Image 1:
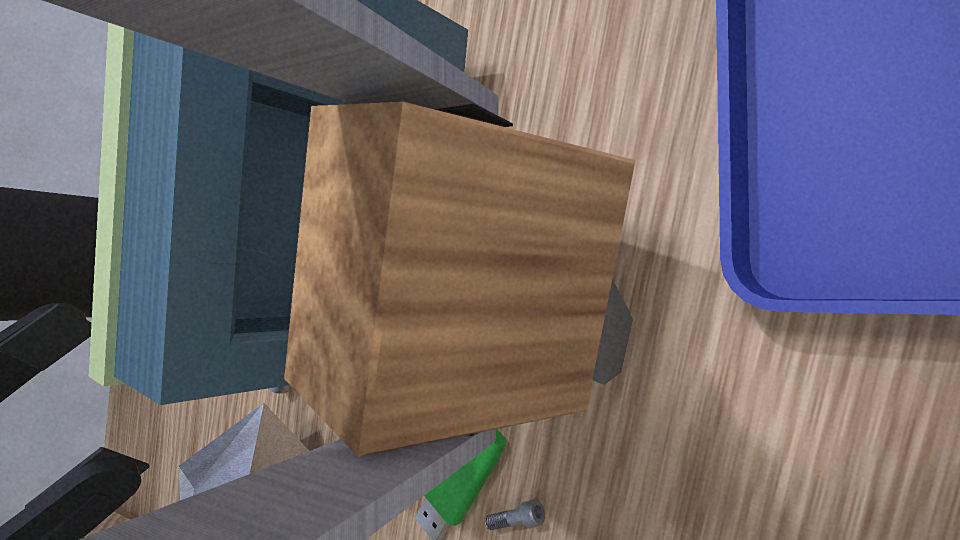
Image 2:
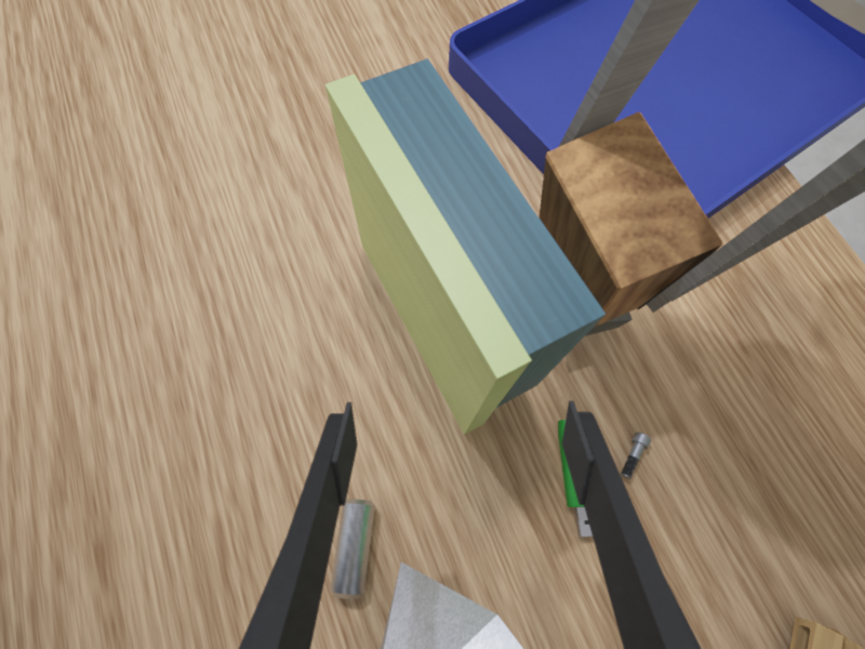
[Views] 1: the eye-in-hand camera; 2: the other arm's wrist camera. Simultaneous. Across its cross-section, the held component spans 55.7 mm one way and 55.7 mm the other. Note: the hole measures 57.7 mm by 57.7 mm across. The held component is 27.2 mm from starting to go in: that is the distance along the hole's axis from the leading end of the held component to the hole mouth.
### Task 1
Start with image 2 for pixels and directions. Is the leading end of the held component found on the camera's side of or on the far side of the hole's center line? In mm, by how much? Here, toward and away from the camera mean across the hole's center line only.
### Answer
4 mm to the camera's side

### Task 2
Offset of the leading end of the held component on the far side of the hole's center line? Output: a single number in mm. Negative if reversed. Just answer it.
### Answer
-4

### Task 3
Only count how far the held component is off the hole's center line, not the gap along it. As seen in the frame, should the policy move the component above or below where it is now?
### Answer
Above

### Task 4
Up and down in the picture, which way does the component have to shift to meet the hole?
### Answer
Up

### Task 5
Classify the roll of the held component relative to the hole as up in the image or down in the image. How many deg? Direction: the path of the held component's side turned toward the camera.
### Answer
2° down

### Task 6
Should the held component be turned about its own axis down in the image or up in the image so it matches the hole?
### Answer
up

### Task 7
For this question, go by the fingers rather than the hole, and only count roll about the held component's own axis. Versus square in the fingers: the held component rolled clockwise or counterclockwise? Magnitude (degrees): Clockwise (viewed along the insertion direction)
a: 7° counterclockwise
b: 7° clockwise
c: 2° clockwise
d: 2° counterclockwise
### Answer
c

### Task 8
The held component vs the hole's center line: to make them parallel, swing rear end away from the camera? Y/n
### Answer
yes

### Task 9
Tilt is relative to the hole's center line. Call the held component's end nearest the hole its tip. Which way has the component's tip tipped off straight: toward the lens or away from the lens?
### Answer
Away from the lens, by 14°.
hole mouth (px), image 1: (349, 221)
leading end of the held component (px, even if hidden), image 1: (412, 253)
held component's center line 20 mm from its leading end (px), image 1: (463, 271)
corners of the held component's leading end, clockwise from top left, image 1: (313, 111), (516, 154), (483, 354), (287, 372)
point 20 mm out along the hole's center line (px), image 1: (401, 225)
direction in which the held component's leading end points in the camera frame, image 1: [-0.61, -0.22, 0.76]
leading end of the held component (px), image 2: (570, 249)
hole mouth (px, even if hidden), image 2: (502, 267)
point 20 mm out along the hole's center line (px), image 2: (545, 247)
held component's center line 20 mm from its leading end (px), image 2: (617, 229)
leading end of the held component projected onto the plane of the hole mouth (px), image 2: (512, 277)
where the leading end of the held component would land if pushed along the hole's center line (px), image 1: (340, 244)
